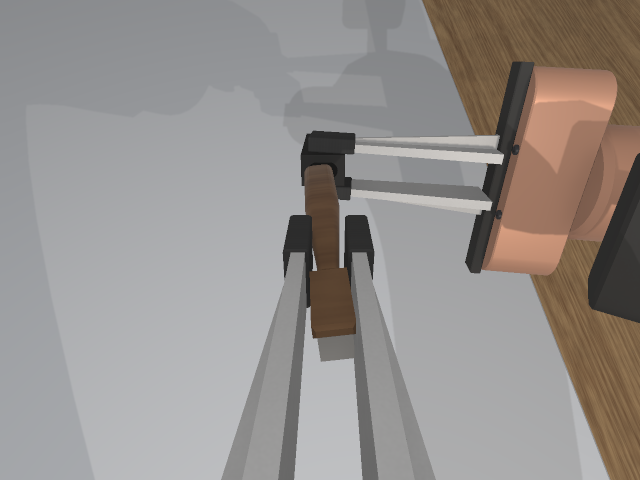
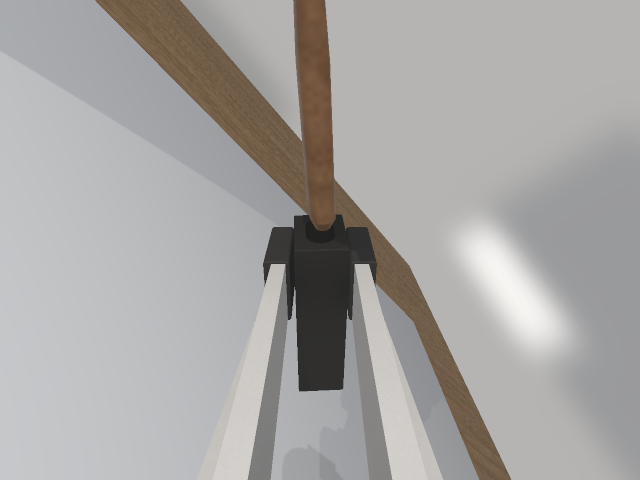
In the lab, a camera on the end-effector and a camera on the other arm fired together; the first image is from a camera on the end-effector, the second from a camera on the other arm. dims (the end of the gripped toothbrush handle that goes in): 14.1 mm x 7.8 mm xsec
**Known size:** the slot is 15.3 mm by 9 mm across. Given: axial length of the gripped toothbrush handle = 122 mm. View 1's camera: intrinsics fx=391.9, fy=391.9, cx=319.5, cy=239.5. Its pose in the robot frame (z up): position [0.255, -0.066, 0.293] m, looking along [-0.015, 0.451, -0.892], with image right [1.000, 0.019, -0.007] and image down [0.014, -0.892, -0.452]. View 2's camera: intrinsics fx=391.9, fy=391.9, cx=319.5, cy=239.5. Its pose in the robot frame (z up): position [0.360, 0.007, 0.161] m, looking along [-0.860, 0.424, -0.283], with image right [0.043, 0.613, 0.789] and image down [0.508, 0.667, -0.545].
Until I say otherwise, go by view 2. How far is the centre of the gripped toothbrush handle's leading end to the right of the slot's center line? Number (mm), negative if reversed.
1

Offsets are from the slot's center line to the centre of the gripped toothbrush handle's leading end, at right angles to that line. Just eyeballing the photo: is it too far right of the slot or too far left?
It's too far right.

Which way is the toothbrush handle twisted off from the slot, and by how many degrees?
Counterclockwise, 5.9°

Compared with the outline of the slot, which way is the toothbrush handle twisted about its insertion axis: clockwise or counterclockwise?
It's twisted counterclockwise.

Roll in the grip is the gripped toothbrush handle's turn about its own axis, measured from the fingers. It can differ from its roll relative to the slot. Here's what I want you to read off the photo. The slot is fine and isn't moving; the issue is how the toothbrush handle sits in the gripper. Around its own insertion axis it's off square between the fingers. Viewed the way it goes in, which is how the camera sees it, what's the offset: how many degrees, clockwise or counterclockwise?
5.8 degrees counterclockwise

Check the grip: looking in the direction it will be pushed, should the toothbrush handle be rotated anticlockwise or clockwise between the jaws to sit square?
It should be rotated clockwise between the jaws.

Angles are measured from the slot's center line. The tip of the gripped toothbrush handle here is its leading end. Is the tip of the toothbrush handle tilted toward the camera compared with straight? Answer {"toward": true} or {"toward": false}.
{"toward": false}

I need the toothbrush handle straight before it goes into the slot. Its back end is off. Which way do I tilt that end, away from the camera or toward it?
Away from the camera.

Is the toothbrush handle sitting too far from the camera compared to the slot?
Yes

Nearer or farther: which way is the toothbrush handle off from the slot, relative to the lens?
Farther

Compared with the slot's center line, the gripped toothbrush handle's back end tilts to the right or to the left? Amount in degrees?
left, 3.2 degrees

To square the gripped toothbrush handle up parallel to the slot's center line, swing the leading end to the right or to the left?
left

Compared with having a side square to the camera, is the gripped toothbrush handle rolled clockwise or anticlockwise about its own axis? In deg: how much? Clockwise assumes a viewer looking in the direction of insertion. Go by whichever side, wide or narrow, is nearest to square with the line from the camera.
anticlockwise, 7.8 degrees
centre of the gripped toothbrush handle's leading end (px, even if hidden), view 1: [318, 170]
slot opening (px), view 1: [322, 170]
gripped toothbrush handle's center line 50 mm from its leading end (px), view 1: [322, 209]
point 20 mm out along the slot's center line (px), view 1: [322, 182]
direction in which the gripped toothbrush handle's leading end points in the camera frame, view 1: [-0.04, -0.48, 0.88]
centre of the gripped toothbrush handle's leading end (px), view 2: [321, 223]
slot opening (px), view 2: [319, 230]
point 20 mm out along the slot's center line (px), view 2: [320, 170]
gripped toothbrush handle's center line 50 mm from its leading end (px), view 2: [311, 51]
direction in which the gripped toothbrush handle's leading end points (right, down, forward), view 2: [0.05, 0.83, 0.56]
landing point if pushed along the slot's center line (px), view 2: [321, 227]
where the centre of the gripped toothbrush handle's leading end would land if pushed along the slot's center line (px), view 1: [318, 169]

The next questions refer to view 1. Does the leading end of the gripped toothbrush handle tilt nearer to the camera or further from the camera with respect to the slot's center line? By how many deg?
nearer, 3.2 degrees

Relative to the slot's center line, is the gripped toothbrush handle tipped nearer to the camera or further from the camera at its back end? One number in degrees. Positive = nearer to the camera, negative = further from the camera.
-3.2
